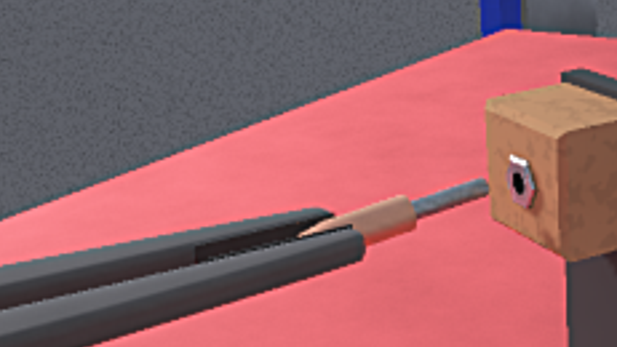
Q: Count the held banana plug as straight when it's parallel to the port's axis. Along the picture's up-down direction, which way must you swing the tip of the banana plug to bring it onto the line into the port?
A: Downward
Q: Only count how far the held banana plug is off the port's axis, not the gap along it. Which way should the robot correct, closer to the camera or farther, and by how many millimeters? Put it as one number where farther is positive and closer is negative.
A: -5.9 mm
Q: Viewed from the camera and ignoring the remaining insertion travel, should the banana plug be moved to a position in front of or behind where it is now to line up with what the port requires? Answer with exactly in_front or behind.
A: in_front
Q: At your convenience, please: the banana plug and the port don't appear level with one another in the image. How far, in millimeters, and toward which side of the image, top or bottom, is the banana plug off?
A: Toward the top, 1.0 mm
